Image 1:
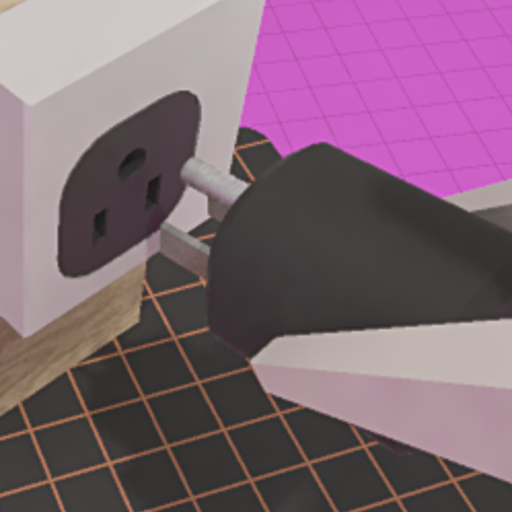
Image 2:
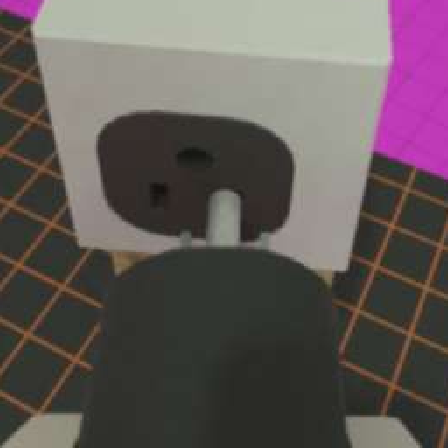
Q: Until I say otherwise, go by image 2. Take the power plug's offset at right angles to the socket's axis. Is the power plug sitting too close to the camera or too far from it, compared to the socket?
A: Too close

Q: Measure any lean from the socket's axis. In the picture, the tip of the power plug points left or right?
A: left

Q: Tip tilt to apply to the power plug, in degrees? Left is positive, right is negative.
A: -4°

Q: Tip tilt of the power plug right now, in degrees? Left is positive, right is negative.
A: +4°

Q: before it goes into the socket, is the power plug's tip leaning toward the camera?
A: no

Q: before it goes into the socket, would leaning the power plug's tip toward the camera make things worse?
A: no

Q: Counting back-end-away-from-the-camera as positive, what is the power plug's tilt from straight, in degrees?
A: -6 degrees

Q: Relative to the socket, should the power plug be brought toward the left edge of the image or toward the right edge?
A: It should be brought toward the left edge.

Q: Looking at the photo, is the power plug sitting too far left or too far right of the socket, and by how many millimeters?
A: Too far right, 5.8 mm

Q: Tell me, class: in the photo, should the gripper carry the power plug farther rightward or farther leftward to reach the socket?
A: It should carry it farther leftward.
